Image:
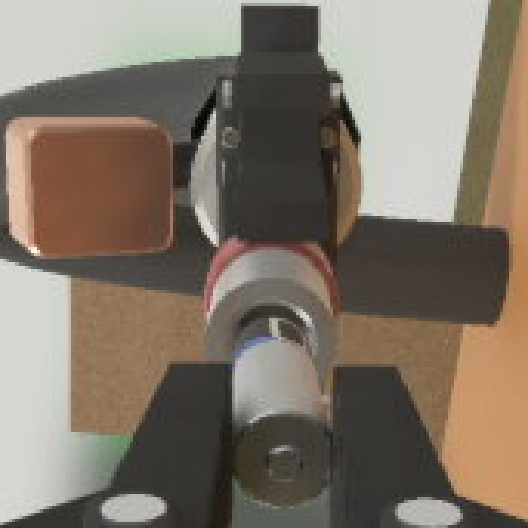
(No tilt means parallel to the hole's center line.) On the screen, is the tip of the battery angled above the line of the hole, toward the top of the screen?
No

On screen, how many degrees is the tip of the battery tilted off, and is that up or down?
2°, down

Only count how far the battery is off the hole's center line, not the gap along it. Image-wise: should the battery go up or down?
Down

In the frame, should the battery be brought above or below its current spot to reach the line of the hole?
Below
